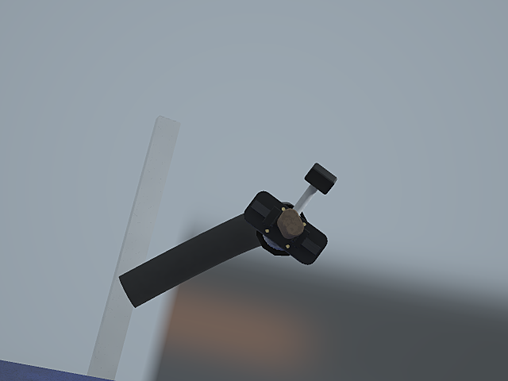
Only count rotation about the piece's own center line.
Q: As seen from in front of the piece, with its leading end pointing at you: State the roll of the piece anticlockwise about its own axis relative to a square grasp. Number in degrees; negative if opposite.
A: -26
